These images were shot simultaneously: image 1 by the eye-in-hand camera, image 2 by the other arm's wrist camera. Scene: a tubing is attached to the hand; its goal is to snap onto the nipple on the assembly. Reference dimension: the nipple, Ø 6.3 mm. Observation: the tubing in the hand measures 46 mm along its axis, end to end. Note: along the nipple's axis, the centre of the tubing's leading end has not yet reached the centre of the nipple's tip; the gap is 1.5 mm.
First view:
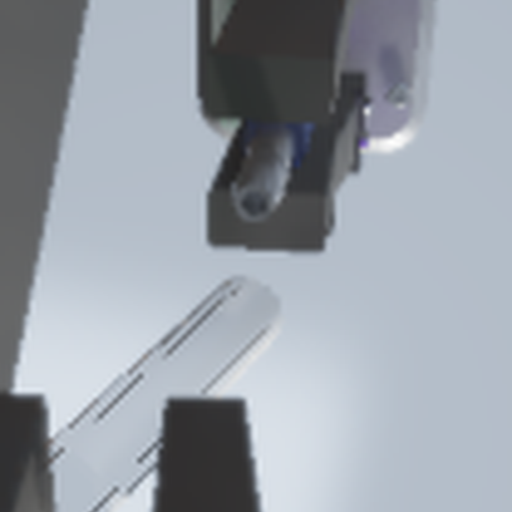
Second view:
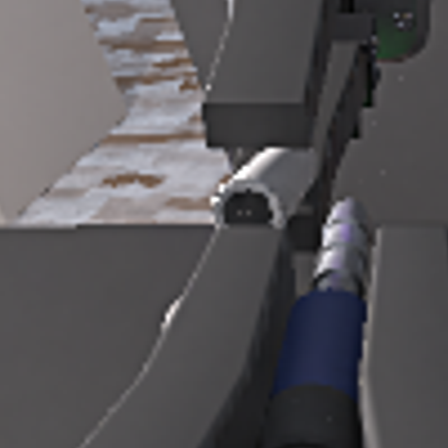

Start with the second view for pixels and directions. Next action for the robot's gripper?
Swing the tubing's back end 4 deg to the left and 16 deg toward the viewer, pivoting on its leading end. Move the tubing 13 mm to the right and 4 mm toward the viewer. Then push it straight on.
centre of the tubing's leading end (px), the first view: (248, 310)
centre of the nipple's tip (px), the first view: (254, 203)
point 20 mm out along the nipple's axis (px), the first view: (234, 265)
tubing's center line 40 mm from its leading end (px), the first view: (95, 464)
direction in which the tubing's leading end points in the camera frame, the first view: [0.40, -0.48, 0.78]
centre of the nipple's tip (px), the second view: (350, 216)
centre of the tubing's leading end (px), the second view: (247, 213)
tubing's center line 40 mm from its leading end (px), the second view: (287, 169)
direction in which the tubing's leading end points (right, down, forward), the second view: [0.01, 0.24, -0.97]
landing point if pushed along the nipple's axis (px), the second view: (245, 219)
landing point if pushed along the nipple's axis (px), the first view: (249, 306)
